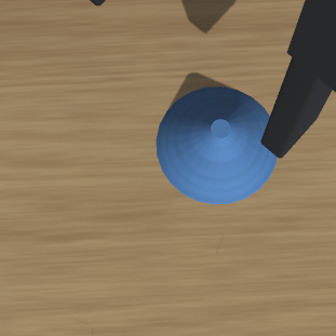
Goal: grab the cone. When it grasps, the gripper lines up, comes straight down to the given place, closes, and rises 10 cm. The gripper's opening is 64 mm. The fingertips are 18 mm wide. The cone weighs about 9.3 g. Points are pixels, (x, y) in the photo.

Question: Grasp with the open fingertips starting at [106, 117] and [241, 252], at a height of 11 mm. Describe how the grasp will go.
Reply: The fingers miss it, and close on air.
